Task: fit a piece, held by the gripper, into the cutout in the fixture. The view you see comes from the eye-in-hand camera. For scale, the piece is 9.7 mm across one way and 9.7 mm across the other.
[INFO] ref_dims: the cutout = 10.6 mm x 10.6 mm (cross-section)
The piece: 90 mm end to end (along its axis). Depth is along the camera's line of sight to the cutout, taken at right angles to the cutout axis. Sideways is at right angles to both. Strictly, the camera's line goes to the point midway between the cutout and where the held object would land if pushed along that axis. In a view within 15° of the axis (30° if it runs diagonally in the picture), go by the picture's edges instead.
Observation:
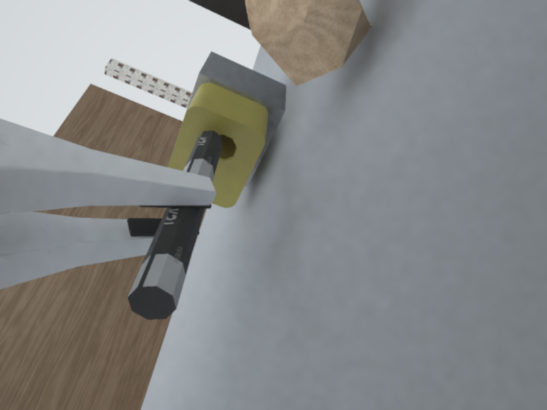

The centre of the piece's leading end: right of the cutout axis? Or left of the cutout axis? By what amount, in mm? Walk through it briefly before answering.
Leading end at x=210, y=142, cutout at x=223, y=147
Gap along the axis ≈ 0.7 mm
Pushed straight in, it lands at x=210, y=141
Its miss has a component of 13.9 px left
Scale that way ≈ 2.48 px/mm
Offset = 13.9 / 2.48 = 5.6 mm
Answer: 5.6 mm left
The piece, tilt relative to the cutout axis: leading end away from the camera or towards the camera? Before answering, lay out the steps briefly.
If it were straight, the piece would be seen about 30° from end-on
It's seen about 24° from end-on
Its tail end leans 30 - 24 = 6° towards the camera, so its leading end points away from the camera
Answer: away
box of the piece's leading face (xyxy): [197, 130, 222, 153]
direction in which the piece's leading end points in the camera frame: [0.00, -0.52, 0.86]
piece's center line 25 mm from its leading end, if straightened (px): x=198, y=175
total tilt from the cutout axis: 6°
